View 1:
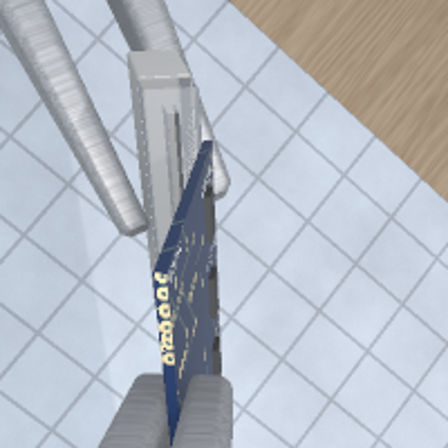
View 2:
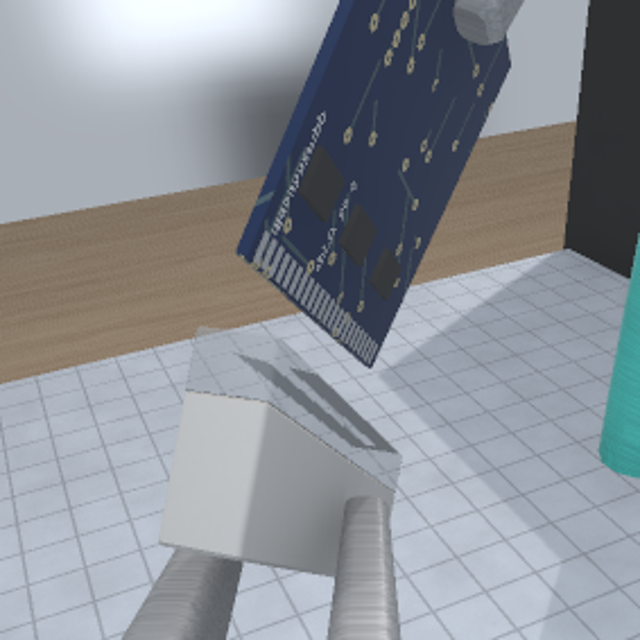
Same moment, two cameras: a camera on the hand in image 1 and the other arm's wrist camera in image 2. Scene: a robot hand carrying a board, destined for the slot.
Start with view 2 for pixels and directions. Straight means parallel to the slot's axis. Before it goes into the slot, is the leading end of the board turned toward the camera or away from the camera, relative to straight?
away
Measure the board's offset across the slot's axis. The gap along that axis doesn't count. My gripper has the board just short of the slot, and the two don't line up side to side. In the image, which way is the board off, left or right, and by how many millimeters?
Left, 3.3 mm
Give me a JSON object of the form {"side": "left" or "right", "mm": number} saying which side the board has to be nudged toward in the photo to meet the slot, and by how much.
{"side": "right", "mm": 3.3}
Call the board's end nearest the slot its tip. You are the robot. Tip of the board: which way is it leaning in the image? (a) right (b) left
b
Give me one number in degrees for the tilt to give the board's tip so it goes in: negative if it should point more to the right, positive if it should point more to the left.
-14°
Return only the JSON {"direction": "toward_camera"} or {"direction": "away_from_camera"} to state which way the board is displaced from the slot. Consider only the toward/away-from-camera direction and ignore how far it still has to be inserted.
{"direction": "away_from_camera"}
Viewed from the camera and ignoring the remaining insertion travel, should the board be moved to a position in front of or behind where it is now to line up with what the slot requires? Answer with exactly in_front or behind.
in_front
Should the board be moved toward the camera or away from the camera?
toward the camera
